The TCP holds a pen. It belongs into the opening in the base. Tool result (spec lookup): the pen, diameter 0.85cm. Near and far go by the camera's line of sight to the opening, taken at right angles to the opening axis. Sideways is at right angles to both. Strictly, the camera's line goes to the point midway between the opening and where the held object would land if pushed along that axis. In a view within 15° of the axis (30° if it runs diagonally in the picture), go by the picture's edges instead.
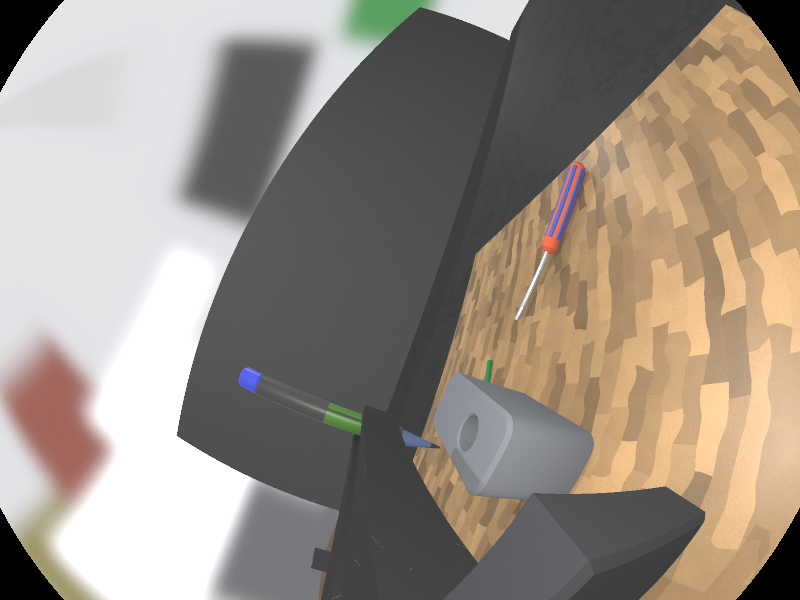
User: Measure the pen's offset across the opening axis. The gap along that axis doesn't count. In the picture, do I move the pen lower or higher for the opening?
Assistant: Move it higher in the picture.
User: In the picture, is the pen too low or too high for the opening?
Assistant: It's too low in the picture.
